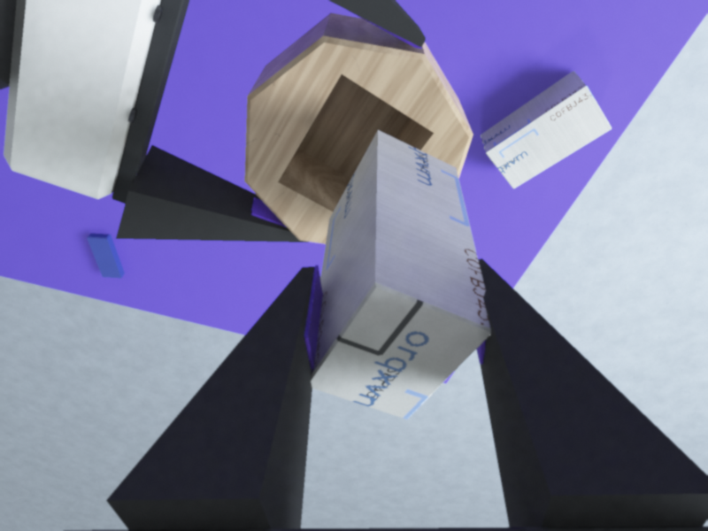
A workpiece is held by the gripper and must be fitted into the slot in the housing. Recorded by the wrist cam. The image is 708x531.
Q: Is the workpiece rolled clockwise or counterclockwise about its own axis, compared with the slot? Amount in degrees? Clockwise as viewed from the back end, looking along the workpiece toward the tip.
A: counterclockwise, 5.9°

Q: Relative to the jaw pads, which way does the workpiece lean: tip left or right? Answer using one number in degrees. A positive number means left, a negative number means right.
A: -0.9

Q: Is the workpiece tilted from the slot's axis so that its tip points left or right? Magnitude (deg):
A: right, 1.0°

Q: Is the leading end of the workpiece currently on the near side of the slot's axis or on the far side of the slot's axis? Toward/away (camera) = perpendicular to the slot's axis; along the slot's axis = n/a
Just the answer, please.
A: far side

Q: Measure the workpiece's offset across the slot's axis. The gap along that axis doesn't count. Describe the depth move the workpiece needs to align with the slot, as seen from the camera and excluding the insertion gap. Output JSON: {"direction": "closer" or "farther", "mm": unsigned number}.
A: {"direction": "closer", "mm": 8.3}

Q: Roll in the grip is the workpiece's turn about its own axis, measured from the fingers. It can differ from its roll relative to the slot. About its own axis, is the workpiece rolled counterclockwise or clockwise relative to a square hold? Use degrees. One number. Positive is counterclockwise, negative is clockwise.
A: -30.5

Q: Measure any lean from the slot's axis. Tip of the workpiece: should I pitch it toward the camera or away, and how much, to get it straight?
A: Away, 1.7°

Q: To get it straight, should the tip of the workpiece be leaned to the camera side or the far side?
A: Lean it 1.7° to the far side.

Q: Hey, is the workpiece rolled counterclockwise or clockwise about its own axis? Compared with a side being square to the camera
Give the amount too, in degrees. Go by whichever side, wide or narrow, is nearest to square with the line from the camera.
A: clockwise, 29.4°
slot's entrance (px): x=352, y=158
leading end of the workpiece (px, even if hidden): x=389, y=193
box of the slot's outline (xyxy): [277, 73, 434, 227]
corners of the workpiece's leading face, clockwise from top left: x=378, y=131, x=453, y=167, x=399, y=246, x=331, y=217
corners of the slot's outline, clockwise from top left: x=341, y=73, x=434, y=133, x=362, y=227, x=277, y=182
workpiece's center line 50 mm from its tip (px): x=391, y=289
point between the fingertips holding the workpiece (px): x=391, y=277
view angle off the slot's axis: 25.3°
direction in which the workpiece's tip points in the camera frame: [0.05, -0.63, 0.77]
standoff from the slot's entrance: 10.5 mm
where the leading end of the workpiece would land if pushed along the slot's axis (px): x=389, y=179
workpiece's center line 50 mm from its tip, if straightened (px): x=395, y=285
